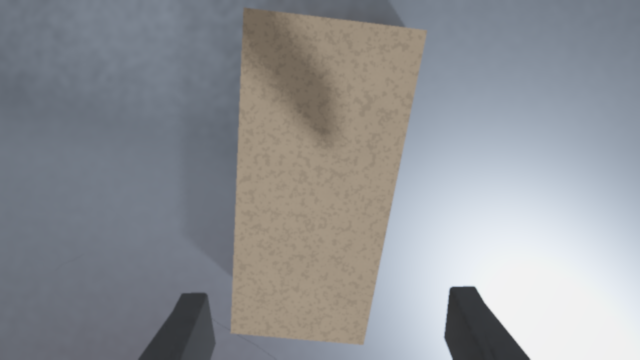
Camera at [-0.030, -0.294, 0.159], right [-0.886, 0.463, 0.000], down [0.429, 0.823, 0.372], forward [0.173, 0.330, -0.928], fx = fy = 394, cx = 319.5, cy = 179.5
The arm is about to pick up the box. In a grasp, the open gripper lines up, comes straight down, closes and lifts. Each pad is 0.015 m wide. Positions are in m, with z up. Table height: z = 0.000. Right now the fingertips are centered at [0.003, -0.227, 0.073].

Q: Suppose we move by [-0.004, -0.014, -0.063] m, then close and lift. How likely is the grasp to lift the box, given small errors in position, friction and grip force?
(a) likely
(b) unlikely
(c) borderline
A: c
